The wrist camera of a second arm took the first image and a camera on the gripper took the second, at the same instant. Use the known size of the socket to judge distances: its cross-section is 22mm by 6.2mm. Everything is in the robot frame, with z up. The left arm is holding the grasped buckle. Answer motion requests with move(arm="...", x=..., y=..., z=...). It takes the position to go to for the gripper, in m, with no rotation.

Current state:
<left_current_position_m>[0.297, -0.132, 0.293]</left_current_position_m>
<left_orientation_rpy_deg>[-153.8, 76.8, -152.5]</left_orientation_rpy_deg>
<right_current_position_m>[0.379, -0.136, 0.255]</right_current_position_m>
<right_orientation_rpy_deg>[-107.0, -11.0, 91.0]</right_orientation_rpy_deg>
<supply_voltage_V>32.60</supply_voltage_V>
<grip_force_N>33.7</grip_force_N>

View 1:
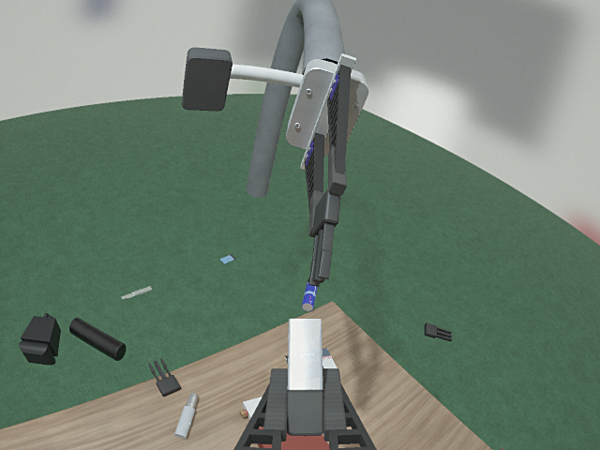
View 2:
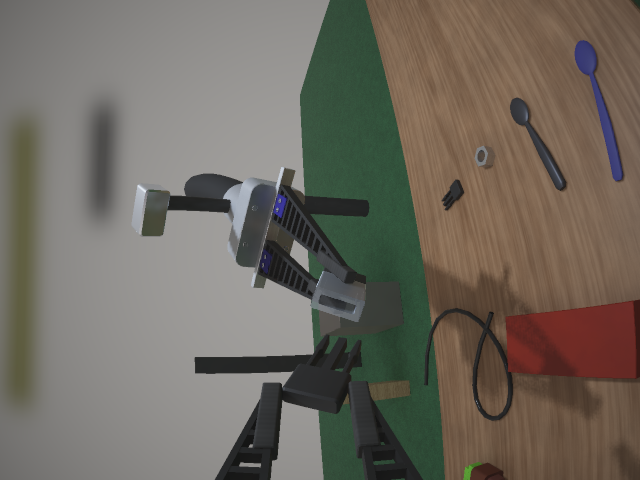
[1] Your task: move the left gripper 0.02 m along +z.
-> move(arm="left", x=0.297, y=-0.132, z=0.313)
